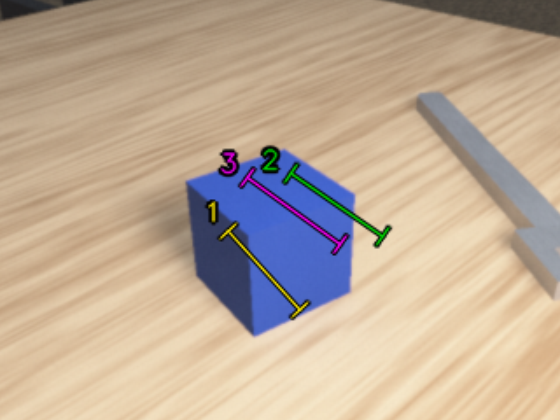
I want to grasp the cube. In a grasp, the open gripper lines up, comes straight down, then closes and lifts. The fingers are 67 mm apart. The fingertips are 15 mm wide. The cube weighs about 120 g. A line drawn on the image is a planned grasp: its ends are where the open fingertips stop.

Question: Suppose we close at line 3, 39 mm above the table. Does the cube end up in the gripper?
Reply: Yes.
